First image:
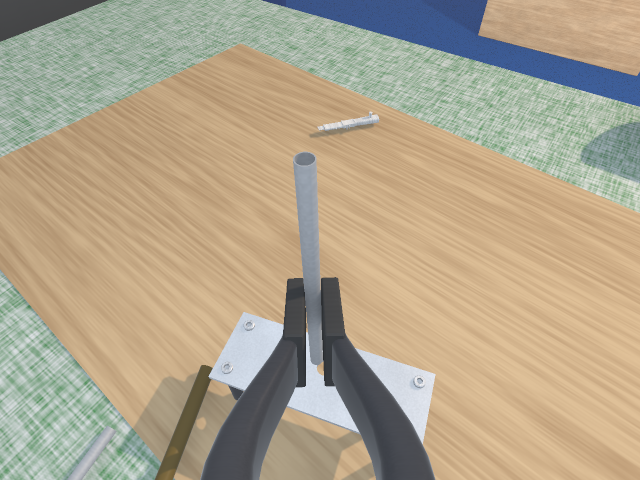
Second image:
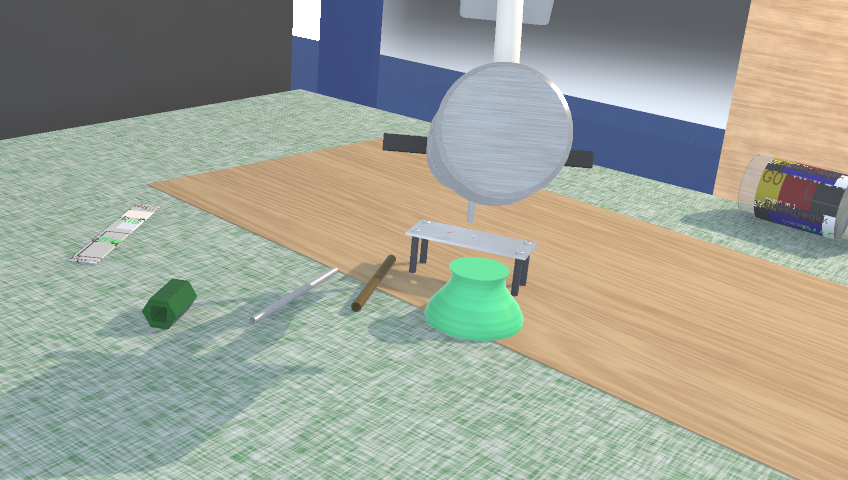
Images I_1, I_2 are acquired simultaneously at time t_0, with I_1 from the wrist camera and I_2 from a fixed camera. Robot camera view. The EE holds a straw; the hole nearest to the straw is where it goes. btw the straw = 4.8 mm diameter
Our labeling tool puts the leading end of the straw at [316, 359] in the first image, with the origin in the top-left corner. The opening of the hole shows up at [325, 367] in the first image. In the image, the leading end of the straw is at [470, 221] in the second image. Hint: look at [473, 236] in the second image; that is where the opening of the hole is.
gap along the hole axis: 10.8 mm
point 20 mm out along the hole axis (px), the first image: [325, 345]
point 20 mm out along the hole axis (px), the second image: [476, 208]
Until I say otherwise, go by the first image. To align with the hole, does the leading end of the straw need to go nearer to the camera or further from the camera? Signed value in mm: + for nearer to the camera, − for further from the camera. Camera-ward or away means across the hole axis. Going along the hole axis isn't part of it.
-1.2
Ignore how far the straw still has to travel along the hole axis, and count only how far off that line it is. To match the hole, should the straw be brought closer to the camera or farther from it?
Farther
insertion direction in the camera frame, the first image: [0.01, 0.65, 0.76]
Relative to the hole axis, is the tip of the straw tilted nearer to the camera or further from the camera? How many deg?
0 degrees
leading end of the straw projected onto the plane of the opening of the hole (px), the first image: [317, 370]
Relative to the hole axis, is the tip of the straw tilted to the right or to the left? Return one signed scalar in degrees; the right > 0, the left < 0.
1
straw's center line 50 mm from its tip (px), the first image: [312, 285]
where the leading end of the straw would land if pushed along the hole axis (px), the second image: [468, 236]
